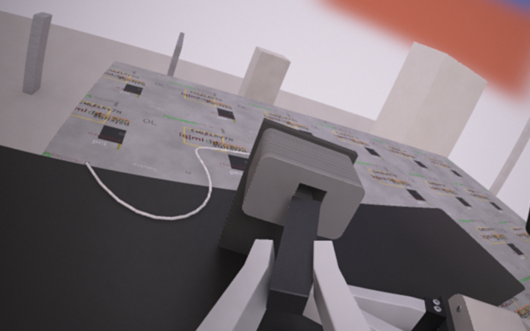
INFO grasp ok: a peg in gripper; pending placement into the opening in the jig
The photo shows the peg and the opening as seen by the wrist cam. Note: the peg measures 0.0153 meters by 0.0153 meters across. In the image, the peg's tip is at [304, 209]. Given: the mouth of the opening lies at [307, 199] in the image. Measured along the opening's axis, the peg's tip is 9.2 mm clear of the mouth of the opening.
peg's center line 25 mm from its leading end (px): [297, 241]
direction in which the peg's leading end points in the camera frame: [0.08, -0.43, 0.90]
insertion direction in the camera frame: [-0.11, -0.35, 0.93]
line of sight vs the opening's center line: 33°
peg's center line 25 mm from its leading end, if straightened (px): [307, 238]
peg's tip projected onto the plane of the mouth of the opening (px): [302, 199]
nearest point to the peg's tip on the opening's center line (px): [309, 208]
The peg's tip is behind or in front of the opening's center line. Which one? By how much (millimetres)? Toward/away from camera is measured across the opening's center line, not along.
0 mm
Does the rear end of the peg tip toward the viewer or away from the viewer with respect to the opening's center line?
away
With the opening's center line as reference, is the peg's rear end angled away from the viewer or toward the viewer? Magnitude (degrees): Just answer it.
away, 3°
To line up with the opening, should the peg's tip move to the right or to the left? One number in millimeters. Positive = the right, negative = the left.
3
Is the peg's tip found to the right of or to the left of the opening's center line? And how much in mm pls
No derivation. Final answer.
left, 3 mm
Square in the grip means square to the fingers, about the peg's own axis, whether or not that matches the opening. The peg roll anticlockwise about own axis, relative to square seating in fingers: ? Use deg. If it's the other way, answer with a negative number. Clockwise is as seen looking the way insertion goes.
-12
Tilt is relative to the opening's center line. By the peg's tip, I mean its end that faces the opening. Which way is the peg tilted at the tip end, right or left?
Right
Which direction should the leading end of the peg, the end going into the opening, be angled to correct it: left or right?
left
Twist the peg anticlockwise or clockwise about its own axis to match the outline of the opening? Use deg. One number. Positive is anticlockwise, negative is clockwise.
-12
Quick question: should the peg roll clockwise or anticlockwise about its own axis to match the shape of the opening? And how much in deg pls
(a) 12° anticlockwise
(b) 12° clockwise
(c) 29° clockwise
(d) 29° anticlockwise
b
